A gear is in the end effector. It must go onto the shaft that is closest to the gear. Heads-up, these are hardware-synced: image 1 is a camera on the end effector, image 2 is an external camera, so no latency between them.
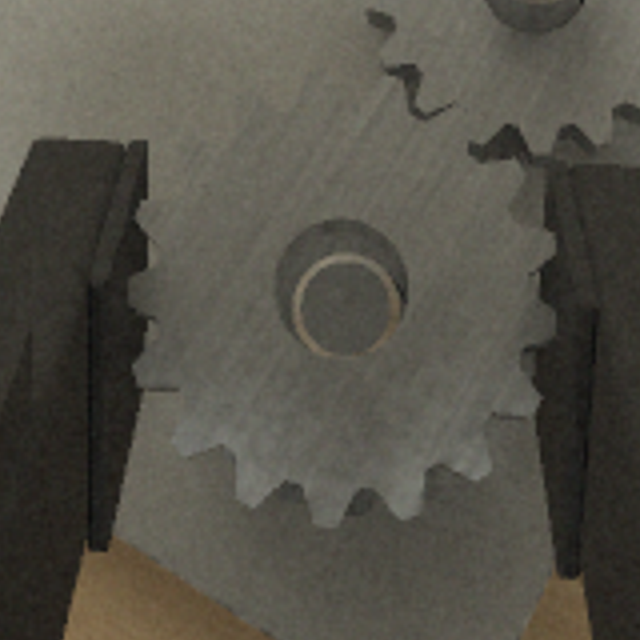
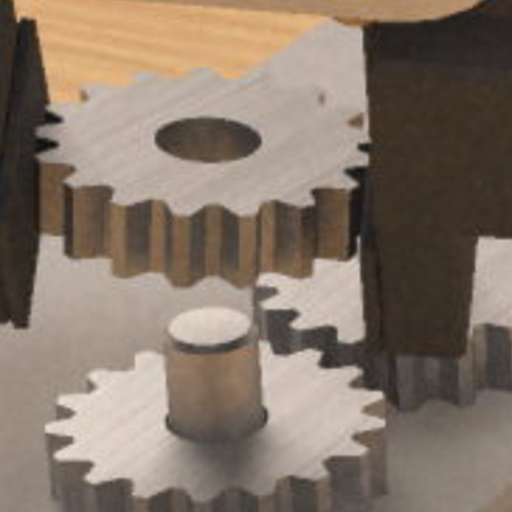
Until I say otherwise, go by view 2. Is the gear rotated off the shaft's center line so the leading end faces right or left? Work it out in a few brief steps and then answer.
Leading end at [206, 211]
10 mm back along its center line: [208, 113]
If it were straight, that would be at [199, 113]
The difference has a component of 9.1 px right
At about 11.01 px/mm, that's 9.1 / 11.01 = 0.8 mm
Its tail end leans asin(0.8 / 10) = 5° that way, so its leading end points left
So: Left
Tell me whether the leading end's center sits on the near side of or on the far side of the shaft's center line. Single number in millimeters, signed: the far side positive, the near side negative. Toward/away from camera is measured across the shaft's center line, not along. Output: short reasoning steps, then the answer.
Leading end at [206, 211], shaft at [209, 326]
Gap along the axis ≈ 12.2 mm
Pushed straight on, it lands at [215, 327]
Its miss has a component of 2.1 px to the near side
Scale that way ≈ 4.88 px/mm
Offset = 2.1 / 4.88 = 0.4 mm
So: -0.4
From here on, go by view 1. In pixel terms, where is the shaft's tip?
[345, 307]
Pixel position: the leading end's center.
[340, 298]
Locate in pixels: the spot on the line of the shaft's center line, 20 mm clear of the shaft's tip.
[324, 282]
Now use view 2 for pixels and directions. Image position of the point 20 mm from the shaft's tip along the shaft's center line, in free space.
[195, 133]
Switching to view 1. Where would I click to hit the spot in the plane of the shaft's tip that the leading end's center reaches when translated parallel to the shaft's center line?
[352, 312]
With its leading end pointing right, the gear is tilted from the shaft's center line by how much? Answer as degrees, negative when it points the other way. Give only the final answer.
-5
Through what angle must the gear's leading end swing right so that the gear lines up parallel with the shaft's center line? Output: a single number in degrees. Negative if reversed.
5
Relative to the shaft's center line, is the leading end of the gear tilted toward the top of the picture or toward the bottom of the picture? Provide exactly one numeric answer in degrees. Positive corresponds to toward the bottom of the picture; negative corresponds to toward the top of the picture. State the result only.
0
